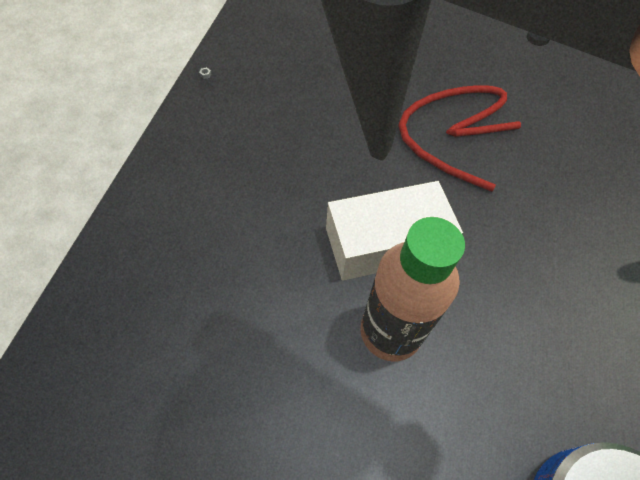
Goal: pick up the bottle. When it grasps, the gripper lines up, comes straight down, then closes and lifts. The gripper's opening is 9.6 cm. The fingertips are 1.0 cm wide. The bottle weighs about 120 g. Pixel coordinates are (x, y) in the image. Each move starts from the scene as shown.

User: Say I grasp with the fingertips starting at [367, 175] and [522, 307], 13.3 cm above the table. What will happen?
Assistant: The fingers miss it, and close on air.

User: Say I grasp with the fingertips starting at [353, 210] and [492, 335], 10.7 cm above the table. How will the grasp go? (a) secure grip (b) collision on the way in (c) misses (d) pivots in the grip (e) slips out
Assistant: a

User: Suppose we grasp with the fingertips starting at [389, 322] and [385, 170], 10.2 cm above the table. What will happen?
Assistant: A finger catches its edge, and pushes it aside.

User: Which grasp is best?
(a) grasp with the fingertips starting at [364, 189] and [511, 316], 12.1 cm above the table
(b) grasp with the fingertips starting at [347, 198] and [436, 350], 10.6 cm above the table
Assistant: (a)

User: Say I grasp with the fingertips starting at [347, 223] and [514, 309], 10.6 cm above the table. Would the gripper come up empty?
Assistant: No

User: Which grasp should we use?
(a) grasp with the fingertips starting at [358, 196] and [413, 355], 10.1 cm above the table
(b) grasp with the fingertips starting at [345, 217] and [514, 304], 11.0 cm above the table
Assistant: (b)

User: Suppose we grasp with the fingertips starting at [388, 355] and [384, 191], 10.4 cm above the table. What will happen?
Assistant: A finger catches its edge, and pushes it aside.
